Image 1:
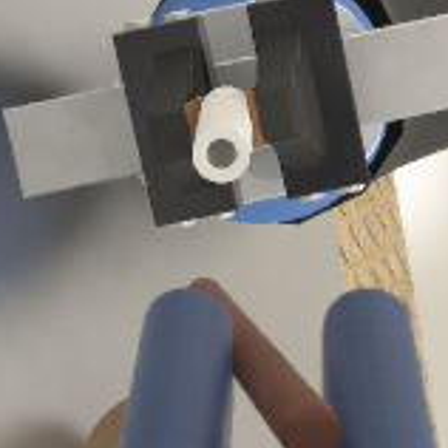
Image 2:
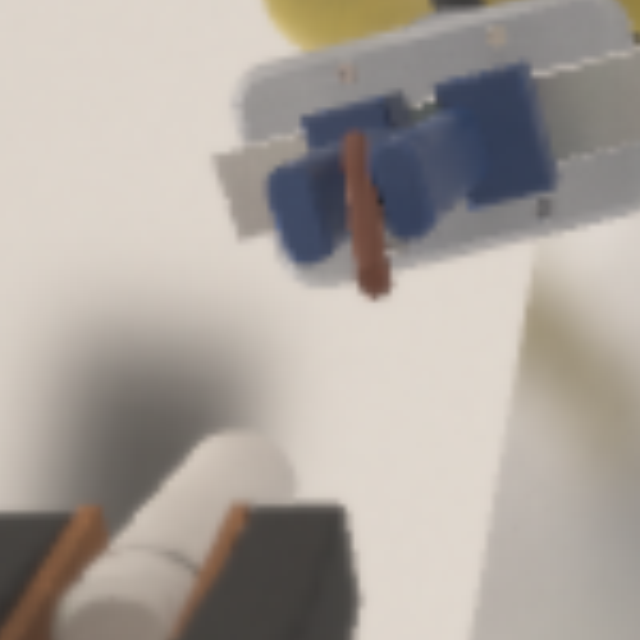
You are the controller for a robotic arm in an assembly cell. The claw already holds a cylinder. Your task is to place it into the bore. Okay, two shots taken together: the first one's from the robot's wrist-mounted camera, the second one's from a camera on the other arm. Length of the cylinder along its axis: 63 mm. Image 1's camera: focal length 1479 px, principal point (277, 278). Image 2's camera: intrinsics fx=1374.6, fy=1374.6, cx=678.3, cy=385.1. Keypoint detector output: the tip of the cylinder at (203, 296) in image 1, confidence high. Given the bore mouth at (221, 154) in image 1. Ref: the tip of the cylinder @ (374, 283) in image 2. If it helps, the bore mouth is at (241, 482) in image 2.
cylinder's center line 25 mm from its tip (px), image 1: (235, 337)
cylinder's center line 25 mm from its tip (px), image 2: (365, 219)
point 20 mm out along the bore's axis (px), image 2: (298, 406)
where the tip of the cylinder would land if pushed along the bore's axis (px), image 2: (230, 465)
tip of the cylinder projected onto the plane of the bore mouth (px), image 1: (223, 144)
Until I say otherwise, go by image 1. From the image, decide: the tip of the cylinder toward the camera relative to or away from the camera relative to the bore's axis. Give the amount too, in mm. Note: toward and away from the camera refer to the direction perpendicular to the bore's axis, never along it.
1.7 mm toward
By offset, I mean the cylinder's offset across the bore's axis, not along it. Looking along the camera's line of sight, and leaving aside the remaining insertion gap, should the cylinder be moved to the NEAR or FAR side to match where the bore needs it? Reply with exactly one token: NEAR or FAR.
FAR
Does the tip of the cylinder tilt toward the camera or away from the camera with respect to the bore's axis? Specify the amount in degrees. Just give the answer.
13° away
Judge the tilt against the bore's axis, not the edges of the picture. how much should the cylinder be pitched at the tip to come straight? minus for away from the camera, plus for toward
+13°
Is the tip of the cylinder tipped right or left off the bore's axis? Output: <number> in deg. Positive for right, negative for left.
-8
